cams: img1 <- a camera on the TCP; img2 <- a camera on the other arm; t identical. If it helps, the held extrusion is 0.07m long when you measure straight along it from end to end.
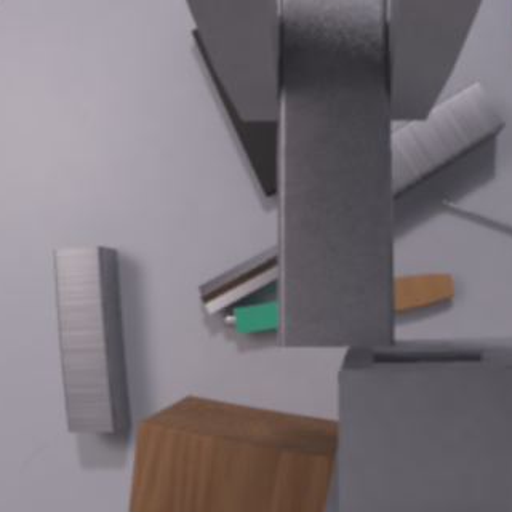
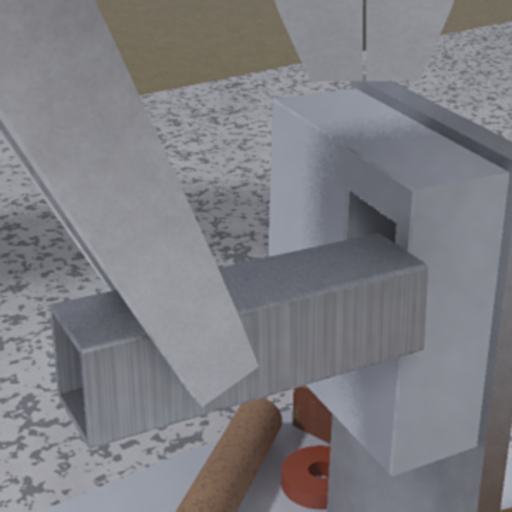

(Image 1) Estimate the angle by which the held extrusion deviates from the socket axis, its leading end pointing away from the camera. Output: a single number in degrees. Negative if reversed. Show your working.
Leading end at (336, 343)
50 mm back along its center line: (334, 77)
If it were straight, that would be at (335, 77)
The difference has a component of 0.8 px away from the camera
At about 1.55 px/mm, that's 0.8 / 1.55 = 0.5 mm
Its rear end leans asin(0.5 / 50) = 1° that way, so its leading end points toward the camera
Final answer: -1
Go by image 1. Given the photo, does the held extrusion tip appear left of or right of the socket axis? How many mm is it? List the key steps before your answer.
Leading end at (336, 343), socket at (433, 356)
Gap along the axis ≈ 2.5 mm
Pushed straight in, it lands at (336, 357)
Its miss has a component of 97.3 px left
Scale that way ≈ 5.52 px/mm
Offset = 97.3 / 5.52 = 17.6 mm
Final answer: 17.6 mm left
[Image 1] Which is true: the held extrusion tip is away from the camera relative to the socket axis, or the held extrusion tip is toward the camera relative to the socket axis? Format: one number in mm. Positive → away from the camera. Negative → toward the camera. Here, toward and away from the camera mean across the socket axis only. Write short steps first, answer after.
Image 1: leading end at (336, 343), socket at (433, 356)
Image 2: leading end at (399, 290), socket at (367, 249)
Let g be the gap along the axis, d the offset away from image 1's camera, and s the offset to the right in image 1
s ≈ -17.6 mm
In image 1 it looks 2.5 mm out along the axis: 1.0 g + 0.09 d + 0.01 s = 2.5
In image 2 it looks 10.0 mm across the axis (down is positive): 0.86 d - 0.51 s = 10.0
Solving: g = 2.6 mm, d = 1.2 mm
Final answer: 1.2
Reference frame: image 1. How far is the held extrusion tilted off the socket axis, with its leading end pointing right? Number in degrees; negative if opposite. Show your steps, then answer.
Leading end at (336, 343)
50 mm back along its center line: (334, 77)
If it were straight, that would be at (335, 77)
The difference has a component of 1.2 px left
At about 5.23 px/mm, that's 1.2 / 5.23 = 0.2 mm
Its rear end leans asin(0.2 / 50) = 0° that way
Final answer: 0
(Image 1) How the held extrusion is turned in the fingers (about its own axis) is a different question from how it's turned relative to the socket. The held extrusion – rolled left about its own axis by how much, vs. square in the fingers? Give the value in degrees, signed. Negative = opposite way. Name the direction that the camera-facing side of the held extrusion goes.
0
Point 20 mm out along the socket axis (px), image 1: (432, 246)
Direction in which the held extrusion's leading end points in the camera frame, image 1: [0.01, 0.99, -0.15]
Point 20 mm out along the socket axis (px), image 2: (287, 265)
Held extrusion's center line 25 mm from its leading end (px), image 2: (294, 317)
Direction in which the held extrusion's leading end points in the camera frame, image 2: [0.84, -0.16, 0.52]
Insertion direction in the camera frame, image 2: [0.84, -0.15, 0.52]
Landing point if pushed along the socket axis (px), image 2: (409, 288)
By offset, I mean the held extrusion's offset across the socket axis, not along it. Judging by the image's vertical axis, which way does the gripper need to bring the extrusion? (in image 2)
Up
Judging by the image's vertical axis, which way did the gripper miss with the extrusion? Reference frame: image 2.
Down
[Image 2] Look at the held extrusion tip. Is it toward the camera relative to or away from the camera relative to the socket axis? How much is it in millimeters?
14.3 mm toward
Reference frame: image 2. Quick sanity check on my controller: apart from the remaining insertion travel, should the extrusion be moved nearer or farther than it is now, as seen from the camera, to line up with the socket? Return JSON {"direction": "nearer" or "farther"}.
{"direction": "farther"}
